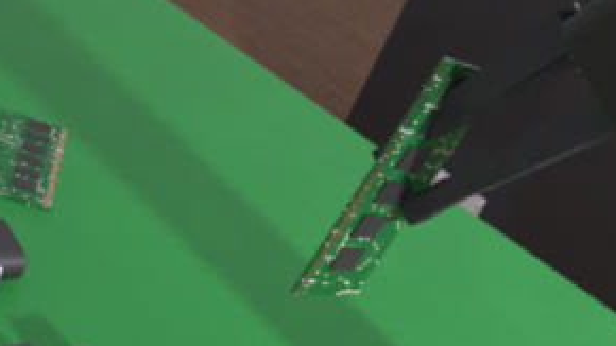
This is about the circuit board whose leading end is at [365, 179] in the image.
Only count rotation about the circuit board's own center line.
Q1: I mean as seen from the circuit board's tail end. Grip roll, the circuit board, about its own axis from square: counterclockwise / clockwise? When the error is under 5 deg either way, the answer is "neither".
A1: Clockwise
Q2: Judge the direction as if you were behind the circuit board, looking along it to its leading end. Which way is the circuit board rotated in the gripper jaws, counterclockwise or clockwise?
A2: Clockwise
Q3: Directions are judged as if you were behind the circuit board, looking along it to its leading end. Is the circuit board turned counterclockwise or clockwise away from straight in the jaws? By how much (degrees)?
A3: Clockwise, 27 deg
